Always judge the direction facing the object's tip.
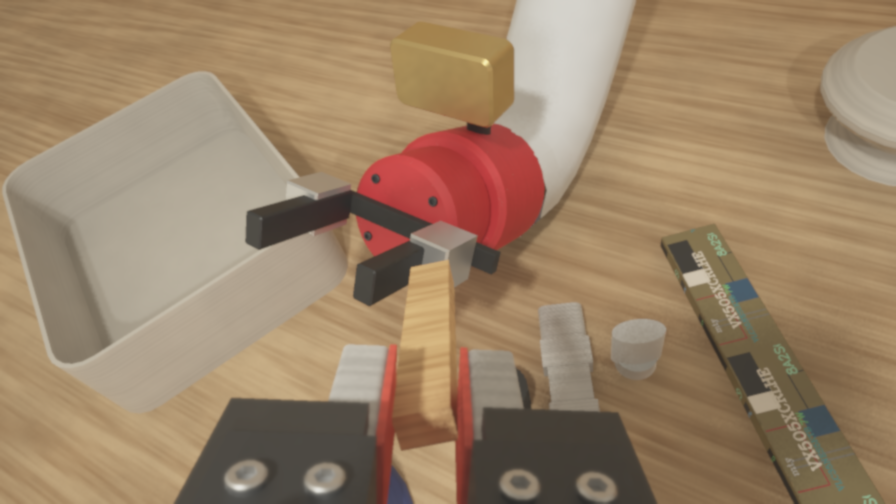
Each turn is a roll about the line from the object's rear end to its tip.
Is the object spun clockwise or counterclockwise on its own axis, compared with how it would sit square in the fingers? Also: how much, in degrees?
16° clockwise
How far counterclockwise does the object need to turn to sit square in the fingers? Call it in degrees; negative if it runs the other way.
16
